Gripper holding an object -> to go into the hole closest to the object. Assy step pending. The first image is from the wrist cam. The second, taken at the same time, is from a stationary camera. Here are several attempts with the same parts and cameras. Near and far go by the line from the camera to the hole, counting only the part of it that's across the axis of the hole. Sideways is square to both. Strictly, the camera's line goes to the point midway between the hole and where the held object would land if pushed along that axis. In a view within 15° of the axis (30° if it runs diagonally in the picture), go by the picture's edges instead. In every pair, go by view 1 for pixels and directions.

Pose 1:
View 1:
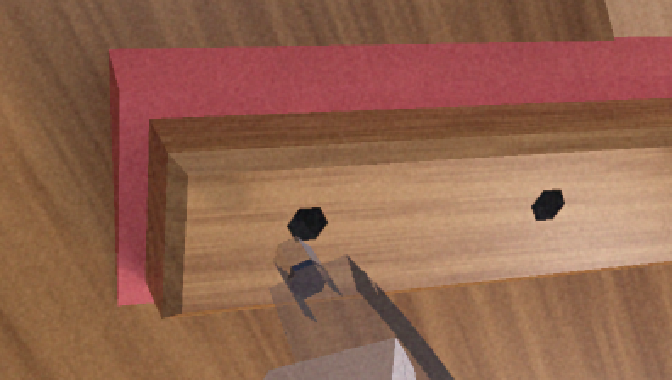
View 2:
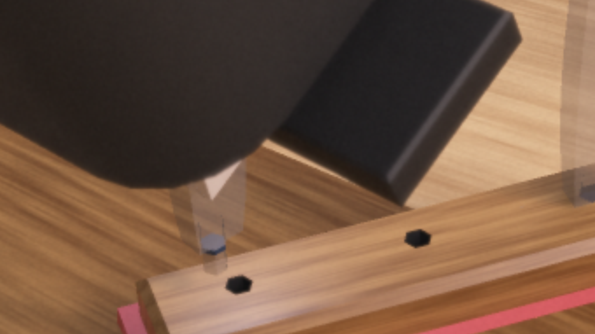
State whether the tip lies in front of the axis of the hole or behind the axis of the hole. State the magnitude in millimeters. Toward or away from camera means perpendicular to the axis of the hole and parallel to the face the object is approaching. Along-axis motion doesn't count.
1.8 mm in front
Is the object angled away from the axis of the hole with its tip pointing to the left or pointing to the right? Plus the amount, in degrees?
0.0°
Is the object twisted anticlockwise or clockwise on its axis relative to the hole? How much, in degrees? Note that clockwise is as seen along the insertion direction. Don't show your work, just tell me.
21.5° anticlockwise
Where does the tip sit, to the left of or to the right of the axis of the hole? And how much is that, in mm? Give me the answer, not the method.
3.0 mm left
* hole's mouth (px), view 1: [307, 224]
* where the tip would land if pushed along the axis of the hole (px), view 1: [275, 228]
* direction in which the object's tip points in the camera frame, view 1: [-0.38, -0.60, 0.70]
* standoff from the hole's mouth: 5.0 mm

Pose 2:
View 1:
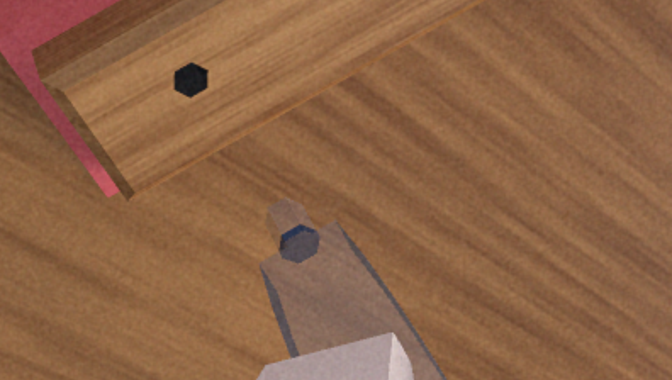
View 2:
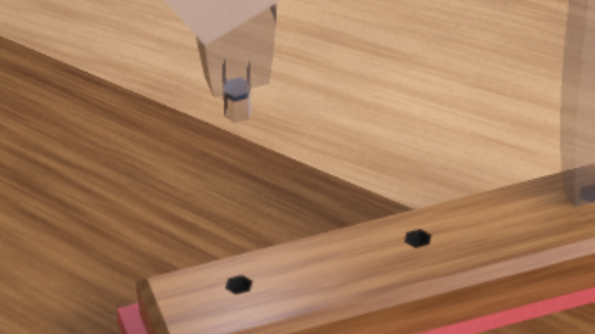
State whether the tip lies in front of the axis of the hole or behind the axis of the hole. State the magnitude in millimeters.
1.4 mm in front
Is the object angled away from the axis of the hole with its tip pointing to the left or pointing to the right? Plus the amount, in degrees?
0.2° left
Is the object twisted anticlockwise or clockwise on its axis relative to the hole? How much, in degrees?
0.0°
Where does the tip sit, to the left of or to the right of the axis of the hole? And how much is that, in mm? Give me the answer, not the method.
2.2 mm right
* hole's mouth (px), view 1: [191, 80]
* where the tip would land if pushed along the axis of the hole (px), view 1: [202, 61]
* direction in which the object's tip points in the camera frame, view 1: [-0.38, -0.71, 0.59]
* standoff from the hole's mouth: 31.8 mm

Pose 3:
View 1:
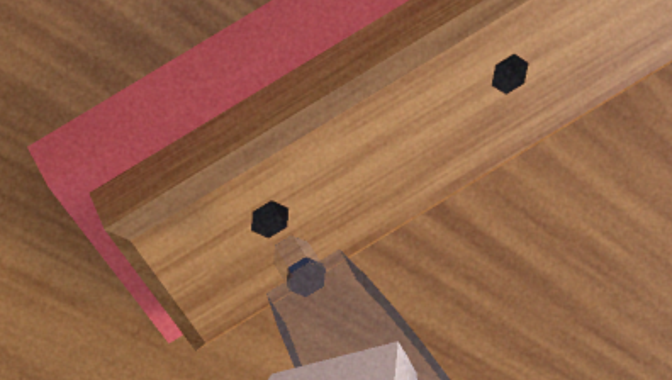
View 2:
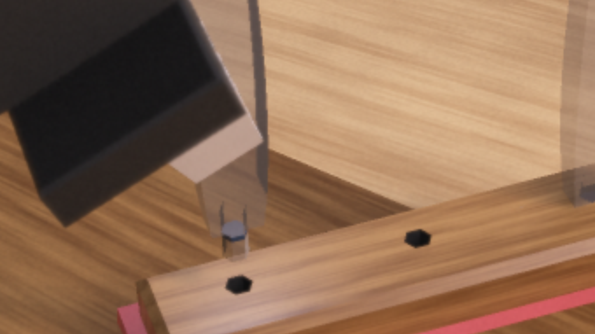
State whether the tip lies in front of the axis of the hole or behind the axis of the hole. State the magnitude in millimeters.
0.0 mm
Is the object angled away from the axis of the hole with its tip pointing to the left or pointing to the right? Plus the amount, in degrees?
0.0°
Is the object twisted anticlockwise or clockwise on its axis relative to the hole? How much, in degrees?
0.0°
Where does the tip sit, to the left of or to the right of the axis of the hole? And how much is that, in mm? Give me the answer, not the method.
0.0 mm
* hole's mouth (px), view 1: [270, 219]
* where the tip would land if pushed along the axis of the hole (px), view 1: [270, 219]
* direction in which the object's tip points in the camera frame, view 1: [-0.38, -0.60, 0.70]
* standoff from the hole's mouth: 6.4 mm
